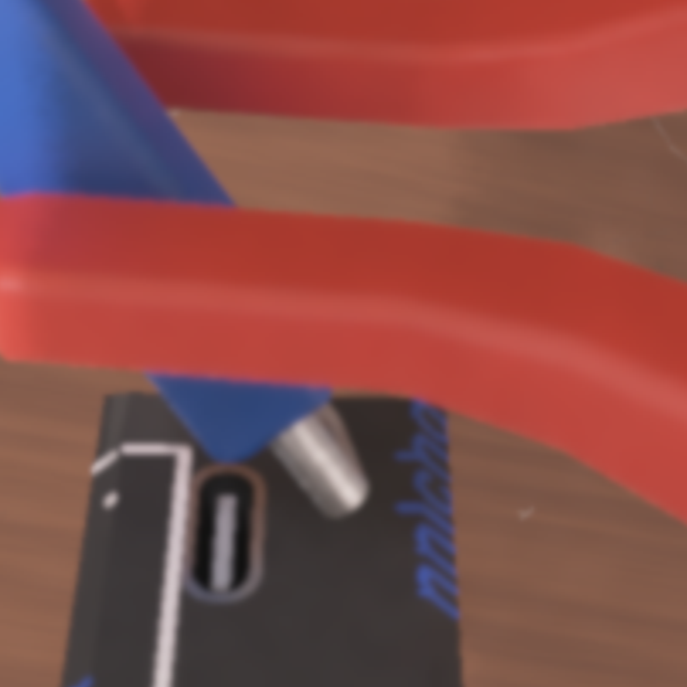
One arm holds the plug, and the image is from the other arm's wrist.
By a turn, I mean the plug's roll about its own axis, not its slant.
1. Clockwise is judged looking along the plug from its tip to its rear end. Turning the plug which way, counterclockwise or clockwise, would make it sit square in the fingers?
counterclockwise

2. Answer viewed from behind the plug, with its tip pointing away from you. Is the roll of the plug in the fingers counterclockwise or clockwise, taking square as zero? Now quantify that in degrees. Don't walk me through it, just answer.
counterclockwise, 19.7°
